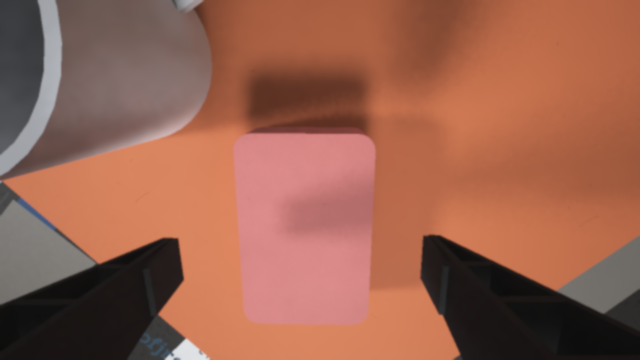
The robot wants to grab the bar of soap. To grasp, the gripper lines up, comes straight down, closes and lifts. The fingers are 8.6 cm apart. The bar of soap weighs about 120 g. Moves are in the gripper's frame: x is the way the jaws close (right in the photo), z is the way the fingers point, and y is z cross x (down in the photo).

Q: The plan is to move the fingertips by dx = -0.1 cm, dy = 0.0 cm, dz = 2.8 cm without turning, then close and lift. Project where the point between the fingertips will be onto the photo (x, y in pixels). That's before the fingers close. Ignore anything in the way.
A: (302, 226)

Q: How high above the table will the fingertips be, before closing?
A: 2.7 cm

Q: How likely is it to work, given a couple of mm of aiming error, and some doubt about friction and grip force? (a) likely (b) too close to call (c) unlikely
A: b
